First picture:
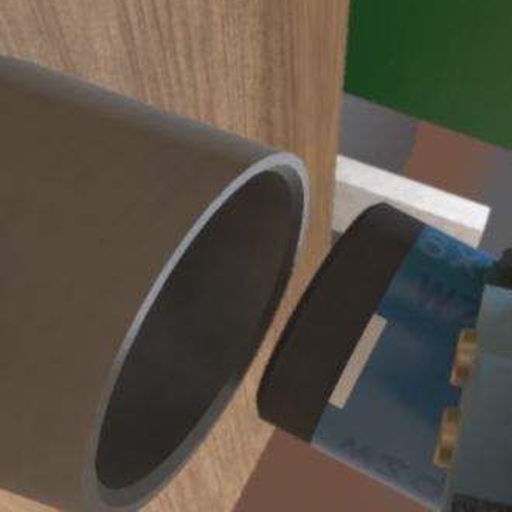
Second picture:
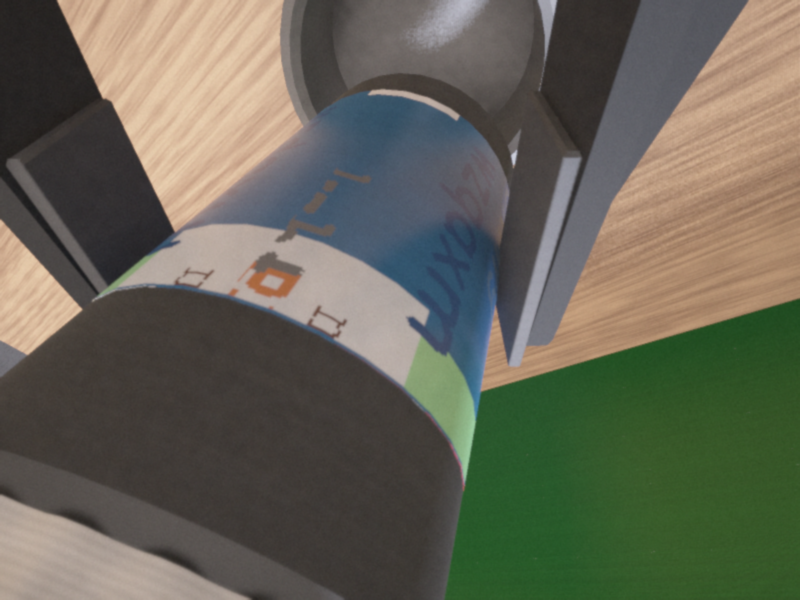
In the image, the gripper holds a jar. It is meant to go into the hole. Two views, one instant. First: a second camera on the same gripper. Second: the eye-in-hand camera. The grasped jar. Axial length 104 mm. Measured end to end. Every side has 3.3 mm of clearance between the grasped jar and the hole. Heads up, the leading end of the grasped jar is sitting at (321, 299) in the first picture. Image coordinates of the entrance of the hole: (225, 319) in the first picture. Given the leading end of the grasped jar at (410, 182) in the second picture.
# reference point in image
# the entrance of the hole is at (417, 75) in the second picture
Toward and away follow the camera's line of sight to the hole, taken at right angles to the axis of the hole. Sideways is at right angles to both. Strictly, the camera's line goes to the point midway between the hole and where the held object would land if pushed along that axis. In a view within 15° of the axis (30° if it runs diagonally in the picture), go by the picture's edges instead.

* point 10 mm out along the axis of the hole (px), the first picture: (274, 337)
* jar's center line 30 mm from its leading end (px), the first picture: (438, 359)
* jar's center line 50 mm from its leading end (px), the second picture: (336, 316)
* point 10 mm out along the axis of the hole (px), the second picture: (412, 89)
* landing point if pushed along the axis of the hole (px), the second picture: (416, 162)
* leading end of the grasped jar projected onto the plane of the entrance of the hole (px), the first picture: (274, 282)
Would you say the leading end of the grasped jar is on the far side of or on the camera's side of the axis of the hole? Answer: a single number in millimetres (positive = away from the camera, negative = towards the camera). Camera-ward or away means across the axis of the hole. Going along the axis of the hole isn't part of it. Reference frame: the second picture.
21.0
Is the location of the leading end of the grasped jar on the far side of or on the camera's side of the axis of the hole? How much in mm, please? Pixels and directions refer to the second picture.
far side, 21.0 mm
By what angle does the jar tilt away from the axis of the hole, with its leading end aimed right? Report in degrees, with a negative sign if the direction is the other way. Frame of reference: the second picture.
8
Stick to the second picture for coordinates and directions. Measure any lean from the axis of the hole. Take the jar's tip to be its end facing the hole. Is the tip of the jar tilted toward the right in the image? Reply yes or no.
yes
